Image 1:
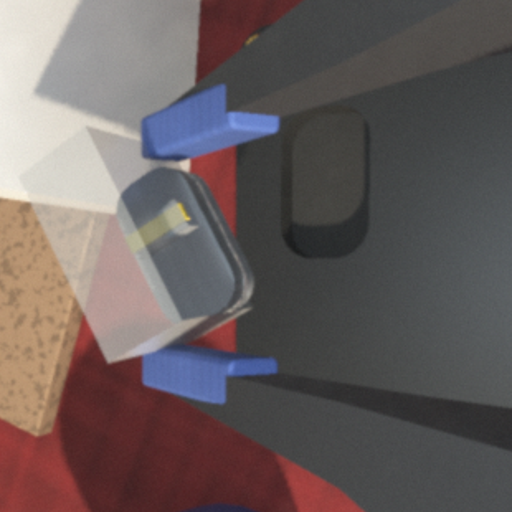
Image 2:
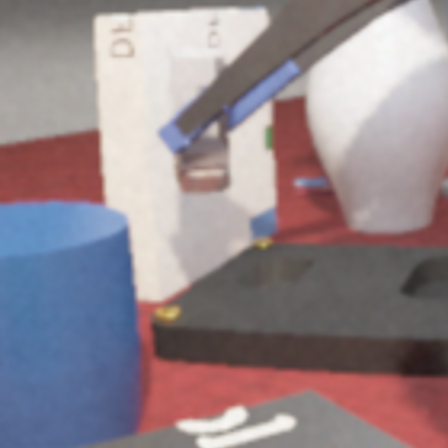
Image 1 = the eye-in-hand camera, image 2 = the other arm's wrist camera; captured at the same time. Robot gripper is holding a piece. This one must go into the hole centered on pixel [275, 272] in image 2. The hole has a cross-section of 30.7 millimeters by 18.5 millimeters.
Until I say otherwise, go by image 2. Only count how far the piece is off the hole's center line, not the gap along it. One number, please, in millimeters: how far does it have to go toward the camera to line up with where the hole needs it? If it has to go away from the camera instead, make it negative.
-7.2 mm
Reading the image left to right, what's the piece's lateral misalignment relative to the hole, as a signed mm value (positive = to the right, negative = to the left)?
-19.1 mm
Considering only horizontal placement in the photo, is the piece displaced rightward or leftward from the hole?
It's displaced leftward.
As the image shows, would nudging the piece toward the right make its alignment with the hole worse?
No
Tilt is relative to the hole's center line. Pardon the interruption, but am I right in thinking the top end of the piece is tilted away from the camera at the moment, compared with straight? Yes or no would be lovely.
No
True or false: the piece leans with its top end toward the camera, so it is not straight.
True
